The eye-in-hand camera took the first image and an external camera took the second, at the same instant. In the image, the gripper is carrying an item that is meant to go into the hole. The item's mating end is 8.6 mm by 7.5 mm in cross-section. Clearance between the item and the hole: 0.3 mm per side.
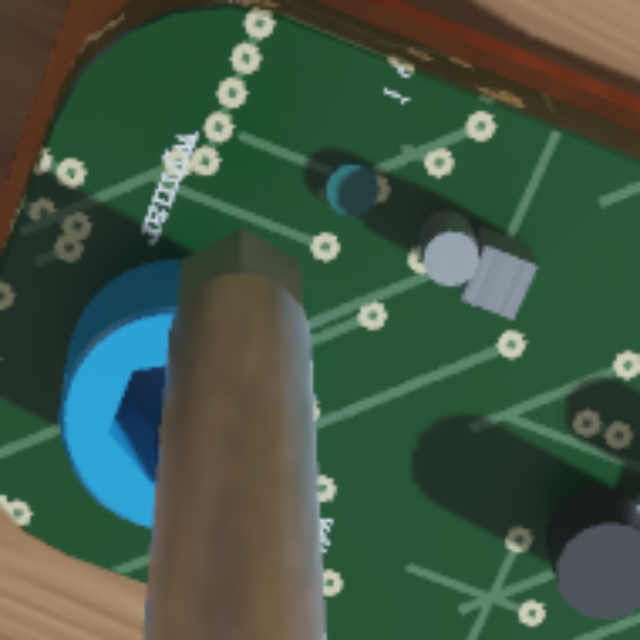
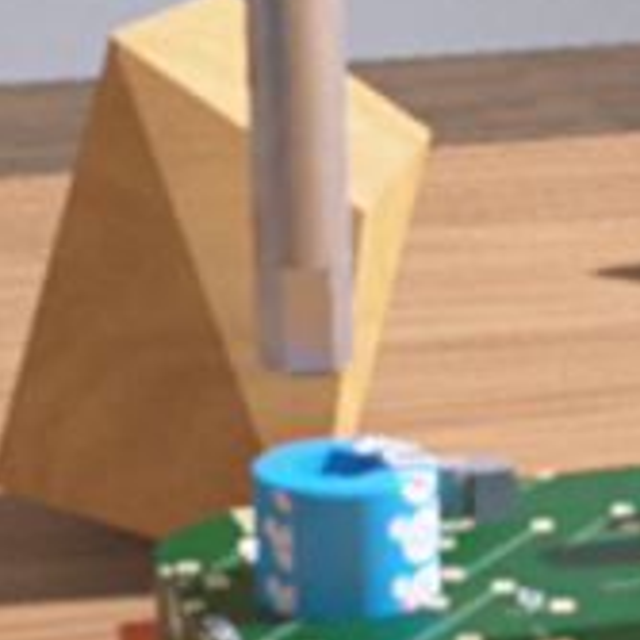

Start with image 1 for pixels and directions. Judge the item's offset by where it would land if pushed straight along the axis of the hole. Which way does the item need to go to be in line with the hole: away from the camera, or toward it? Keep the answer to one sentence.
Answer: It needs to go away from the camera.
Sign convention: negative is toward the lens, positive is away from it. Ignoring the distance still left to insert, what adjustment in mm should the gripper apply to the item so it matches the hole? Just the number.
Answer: 11
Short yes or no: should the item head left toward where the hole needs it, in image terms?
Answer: Yes
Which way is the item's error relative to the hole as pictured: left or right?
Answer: Right
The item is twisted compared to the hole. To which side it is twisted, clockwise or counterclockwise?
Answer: Counterclockwise
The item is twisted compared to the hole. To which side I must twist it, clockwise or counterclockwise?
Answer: Clockwise
